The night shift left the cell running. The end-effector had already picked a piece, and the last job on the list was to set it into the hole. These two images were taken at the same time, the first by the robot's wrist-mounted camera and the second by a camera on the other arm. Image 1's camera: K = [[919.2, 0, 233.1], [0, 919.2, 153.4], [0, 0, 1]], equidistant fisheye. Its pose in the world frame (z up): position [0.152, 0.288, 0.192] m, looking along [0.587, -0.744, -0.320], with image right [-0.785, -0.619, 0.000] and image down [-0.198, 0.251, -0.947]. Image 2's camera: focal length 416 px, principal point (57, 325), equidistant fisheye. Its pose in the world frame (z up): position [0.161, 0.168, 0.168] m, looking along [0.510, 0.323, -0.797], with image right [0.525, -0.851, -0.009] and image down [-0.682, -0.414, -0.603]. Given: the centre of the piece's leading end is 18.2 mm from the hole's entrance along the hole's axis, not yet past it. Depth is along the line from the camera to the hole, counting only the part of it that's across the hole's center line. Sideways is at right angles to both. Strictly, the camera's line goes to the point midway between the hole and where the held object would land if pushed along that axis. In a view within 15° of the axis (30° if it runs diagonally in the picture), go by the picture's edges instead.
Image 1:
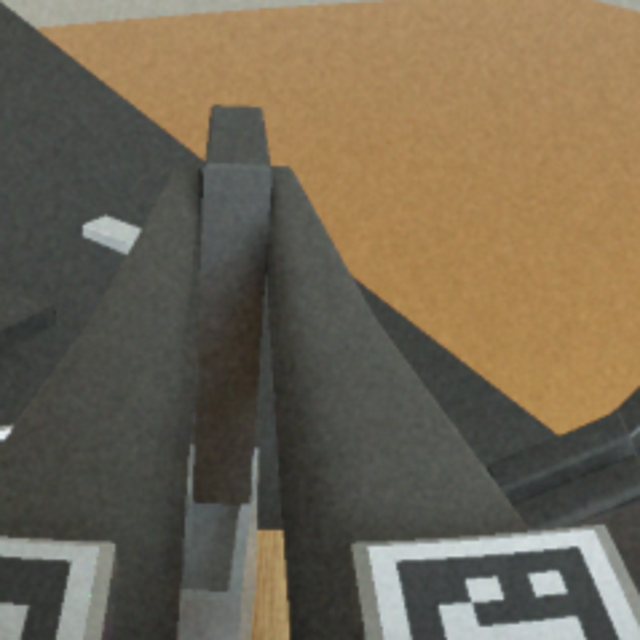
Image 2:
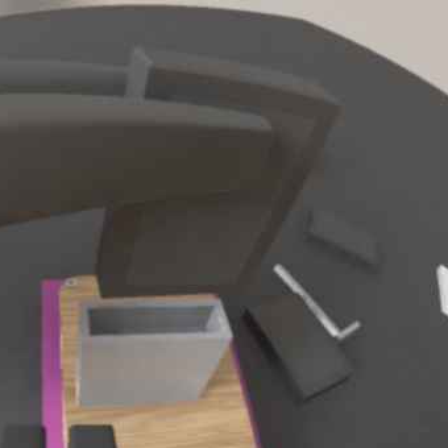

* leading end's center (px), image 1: (222, 441)
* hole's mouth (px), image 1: (211, 515)
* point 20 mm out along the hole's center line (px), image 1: (210, 434)
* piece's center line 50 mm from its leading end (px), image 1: (235, 181)
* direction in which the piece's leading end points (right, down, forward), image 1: [-0.05, 0.96, 0.26]
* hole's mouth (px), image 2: (156, 319)
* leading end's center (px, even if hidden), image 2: (171, 283)
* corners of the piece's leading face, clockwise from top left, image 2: (96, 273), (229, 270), (239, 292), (102, 298)
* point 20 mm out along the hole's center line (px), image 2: (169, 272)
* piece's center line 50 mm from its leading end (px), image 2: (235, 110)
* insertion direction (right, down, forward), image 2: [0.01, 0.60, 0.80]
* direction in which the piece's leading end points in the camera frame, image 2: [-0.06, 0.57, 0.82]
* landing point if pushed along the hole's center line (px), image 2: (159, 325)
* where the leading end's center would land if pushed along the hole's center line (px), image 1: (222, 515)
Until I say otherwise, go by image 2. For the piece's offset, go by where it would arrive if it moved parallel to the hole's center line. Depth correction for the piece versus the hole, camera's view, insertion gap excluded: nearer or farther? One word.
farther
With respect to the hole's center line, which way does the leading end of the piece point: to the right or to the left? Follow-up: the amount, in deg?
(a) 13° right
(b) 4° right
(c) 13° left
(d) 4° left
d
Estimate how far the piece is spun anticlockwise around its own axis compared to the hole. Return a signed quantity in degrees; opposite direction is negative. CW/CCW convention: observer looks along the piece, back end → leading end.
5
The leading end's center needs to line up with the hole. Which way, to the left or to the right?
left
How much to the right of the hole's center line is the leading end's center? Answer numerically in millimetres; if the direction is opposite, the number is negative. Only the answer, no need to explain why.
1.2
